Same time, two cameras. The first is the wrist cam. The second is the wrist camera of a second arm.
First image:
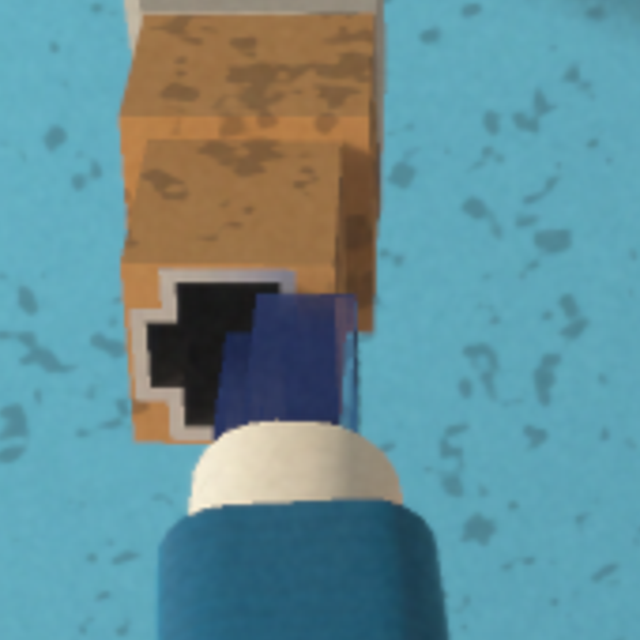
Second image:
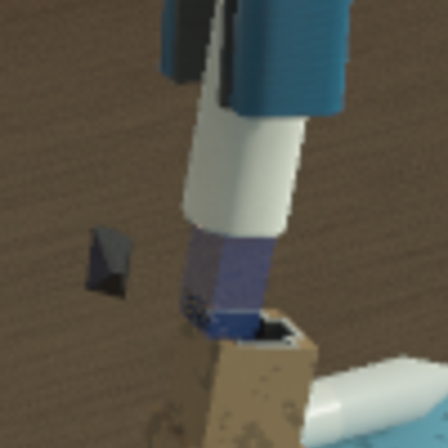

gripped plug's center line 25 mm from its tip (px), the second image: (245, 150)
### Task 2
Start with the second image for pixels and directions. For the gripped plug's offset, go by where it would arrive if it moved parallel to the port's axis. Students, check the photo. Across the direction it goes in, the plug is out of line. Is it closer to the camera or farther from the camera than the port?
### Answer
Closer
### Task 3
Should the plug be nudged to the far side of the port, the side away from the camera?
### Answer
Yes
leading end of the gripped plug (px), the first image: (309, 363)
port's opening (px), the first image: (231, 356)
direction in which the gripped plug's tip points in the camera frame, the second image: [-0.10, 0.92, 0.39]
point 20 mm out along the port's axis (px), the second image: (276, 189)
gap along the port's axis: 0 mm
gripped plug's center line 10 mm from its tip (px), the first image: (302, 458)
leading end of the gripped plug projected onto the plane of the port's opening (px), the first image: (309, 361)
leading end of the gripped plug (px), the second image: (214, 324)
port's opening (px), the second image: (250, 327)
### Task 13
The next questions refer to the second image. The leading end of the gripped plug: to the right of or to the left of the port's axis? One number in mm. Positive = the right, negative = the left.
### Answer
-5
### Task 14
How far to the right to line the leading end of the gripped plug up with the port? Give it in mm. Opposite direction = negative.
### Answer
5
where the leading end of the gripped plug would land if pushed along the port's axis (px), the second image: (213, 325)
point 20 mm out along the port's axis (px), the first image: (205, 558)
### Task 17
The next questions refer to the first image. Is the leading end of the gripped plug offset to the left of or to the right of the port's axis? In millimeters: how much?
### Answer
right, 5 mm
